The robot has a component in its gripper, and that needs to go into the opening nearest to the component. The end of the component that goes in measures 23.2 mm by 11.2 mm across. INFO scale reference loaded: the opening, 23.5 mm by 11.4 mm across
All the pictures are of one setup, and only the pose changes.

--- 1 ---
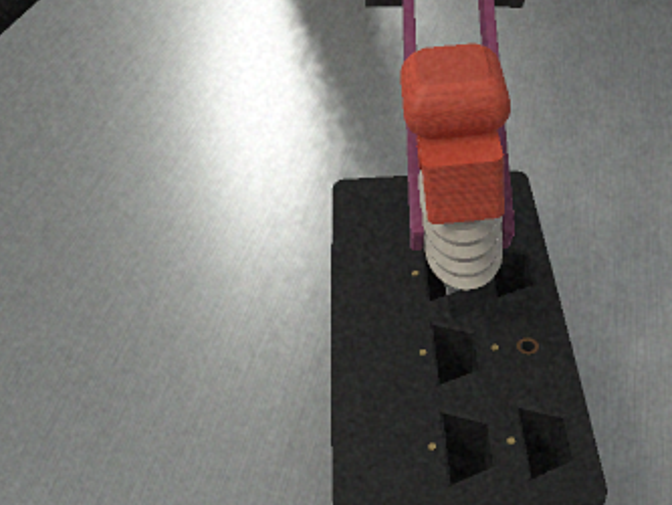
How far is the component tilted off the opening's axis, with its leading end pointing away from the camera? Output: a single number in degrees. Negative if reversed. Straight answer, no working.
1
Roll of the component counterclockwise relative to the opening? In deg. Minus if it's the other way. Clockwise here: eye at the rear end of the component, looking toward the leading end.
0
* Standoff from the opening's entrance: 15.8 mm

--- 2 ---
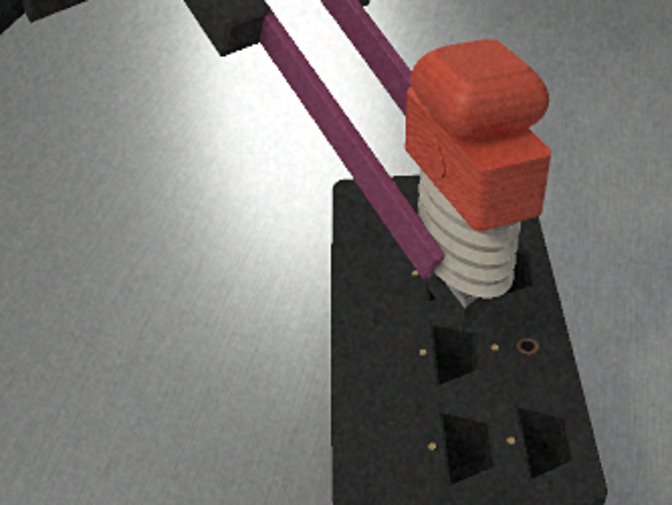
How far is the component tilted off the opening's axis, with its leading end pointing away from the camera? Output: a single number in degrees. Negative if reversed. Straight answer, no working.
-1
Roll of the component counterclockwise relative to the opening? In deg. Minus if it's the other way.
22
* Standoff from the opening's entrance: 21.6 mm

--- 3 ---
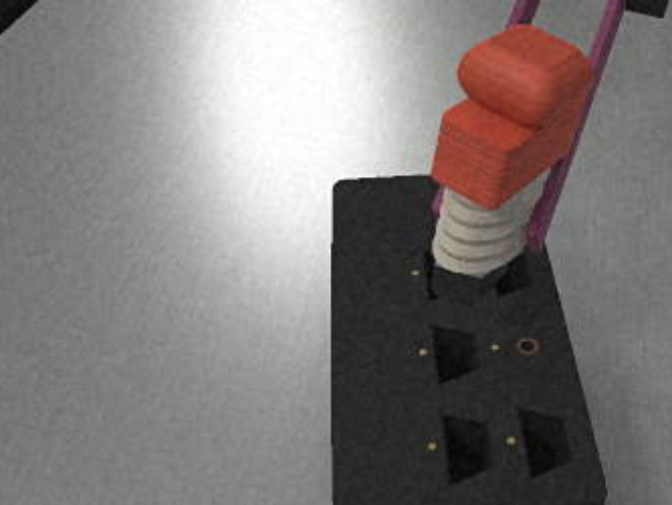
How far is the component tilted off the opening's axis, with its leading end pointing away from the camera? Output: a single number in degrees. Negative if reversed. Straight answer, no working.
0
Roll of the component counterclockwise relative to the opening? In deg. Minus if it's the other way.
-40
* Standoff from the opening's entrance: 24.2 mm

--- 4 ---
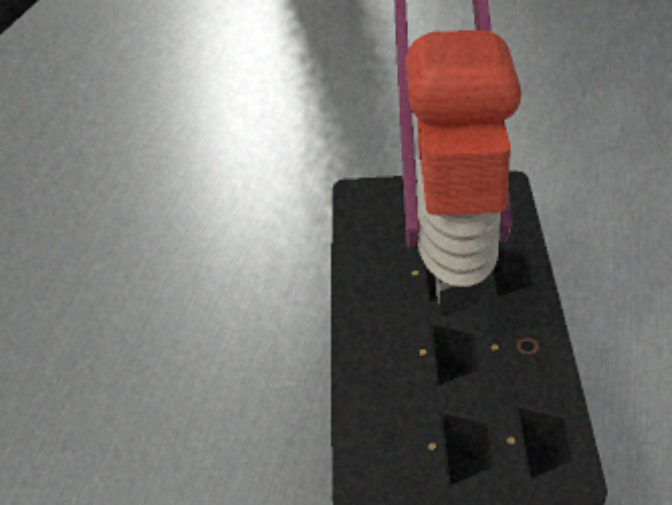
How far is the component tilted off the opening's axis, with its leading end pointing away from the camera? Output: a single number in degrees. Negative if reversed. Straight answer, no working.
0
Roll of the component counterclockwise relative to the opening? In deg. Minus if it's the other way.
0
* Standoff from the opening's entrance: 22.3 mm

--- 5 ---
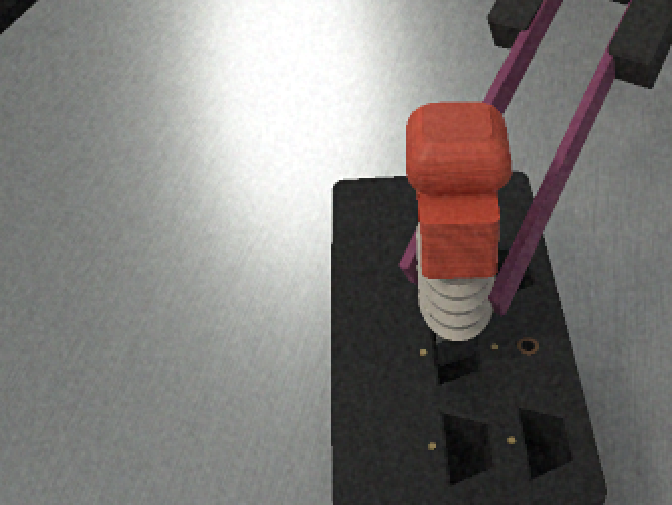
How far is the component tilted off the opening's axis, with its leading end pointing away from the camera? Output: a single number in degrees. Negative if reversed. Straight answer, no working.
0
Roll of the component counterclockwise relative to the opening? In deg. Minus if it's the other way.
-3
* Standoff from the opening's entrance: 3.6 mm

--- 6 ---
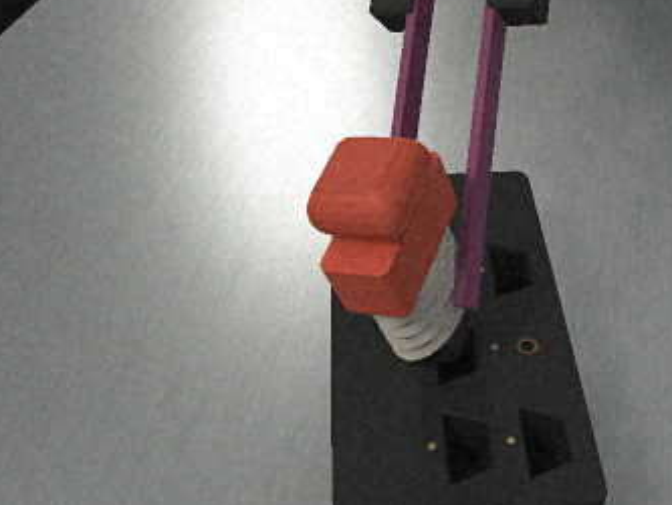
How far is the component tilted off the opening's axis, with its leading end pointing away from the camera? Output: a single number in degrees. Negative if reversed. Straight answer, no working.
10
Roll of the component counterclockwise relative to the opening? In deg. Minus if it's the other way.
-26
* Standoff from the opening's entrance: 3.7 mm

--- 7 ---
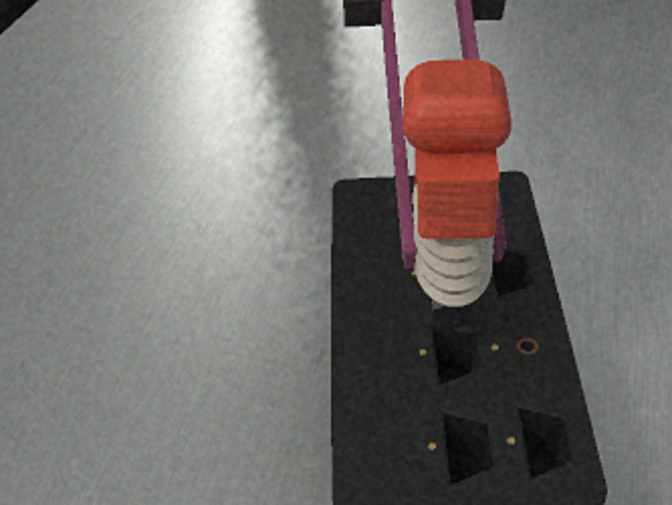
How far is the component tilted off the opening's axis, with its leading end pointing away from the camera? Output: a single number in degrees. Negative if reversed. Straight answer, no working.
0
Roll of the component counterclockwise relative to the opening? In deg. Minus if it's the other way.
-3
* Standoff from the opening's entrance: 13.6 mm

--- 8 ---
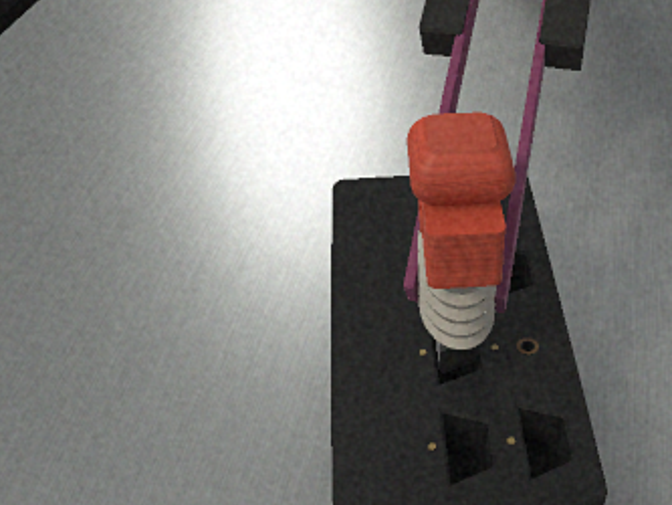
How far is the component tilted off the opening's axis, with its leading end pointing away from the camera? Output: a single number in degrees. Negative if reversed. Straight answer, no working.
0
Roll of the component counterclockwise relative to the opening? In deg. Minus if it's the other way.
0
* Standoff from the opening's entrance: 0.6 mm
